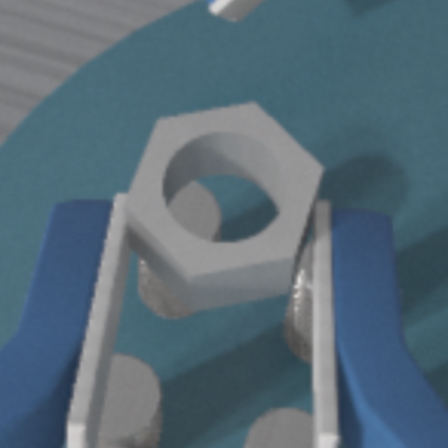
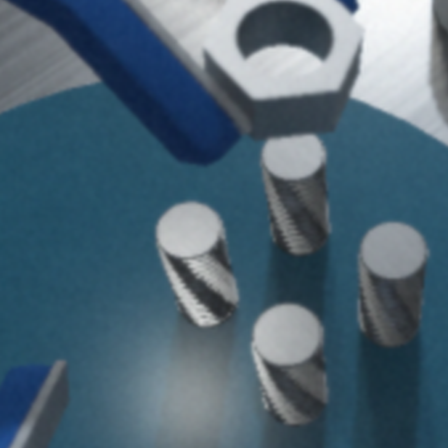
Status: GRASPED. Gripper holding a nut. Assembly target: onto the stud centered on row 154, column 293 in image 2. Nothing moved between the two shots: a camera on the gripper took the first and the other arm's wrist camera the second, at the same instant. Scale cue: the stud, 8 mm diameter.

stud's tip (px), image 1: [118, 395]
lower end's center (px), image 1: [222, 227]
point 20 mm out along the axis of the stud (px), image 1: [117, 323]
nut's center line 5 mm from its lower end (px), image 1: [224, 197]
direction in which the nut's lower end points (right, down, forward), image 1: [-0.03, 0.56, 0.83]
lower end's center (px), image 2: [283, 83]
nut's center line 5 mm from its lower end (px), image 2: [284, 49]
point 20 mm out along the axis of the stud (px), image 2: [282, 45]
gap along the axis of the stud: 26.0 mm
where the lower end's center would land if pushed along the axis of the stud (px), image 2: [297, 222]
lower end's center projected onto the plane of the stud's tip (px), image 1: [206, 333]
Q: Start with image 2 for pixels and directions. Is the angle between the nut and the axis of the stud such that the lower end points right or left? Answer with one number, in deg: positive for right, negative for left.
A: -4.4
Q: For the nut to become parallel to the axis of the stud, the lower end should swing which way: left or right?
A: right
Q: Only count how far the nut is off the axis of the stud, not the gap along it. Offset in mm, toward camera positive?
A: 9.7 mm
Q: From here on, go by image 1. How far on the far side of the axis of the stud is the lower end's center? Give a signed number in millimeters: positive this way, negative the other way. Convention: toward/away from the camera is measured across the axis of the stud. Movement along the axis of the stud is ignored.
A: 6.1
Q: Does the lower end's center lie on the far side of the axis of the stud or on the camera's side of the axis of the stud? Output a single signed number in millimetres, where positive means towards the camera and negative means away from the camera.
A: -6.1
